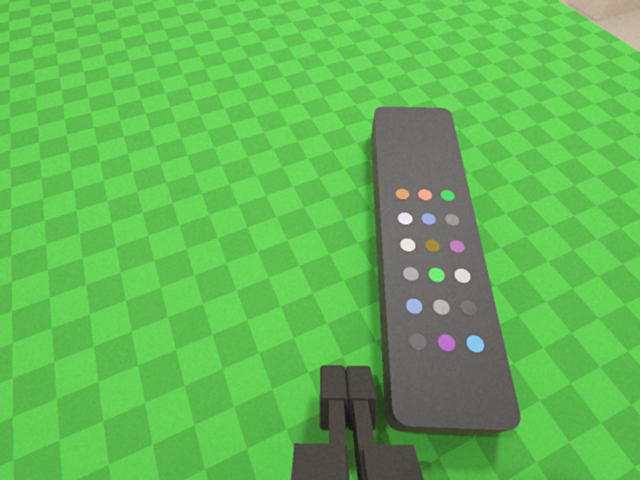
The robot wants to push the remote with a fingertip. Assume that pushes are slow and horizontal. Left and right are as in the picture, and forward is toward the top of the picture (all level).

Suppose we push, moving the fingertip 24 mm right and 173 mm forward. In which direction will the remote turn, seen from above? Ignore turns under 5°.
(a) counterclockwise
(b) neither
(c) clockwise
b

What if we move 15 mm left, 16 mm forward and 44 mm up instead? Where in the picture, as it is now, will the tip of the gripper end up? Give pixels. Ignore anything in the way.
[308, 304]

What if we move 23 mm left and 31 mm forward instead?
[293, 310]

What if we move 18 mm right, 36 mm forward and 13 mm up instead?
[383, 290]
